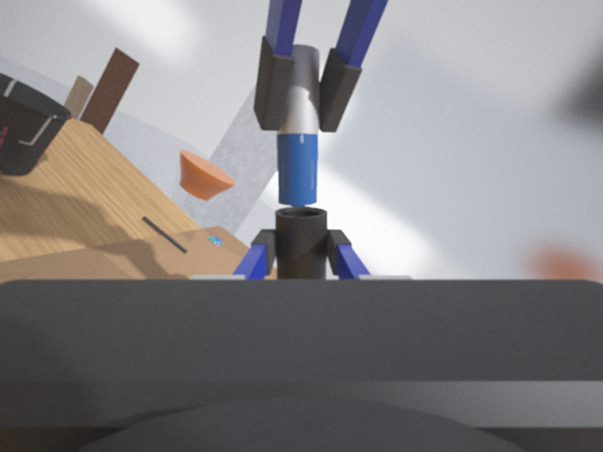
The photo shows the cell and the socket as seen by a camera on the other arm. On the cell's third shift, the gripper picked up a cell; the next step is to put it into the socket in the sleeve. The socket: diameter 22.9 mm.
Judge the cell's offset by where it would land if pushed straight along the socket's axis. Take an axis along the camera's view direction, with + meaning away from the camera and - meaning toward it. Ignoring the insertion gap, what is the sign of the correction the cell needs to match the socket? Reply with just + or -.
+

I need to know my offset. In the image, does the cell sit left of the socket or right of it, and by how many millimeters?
Left of it, 2 mm

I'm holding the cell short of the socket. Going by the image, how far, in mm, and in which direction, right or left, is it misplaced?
2 mm, left

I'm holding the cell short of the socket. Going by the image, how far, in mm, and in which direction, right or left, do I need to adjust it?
2 mm, right
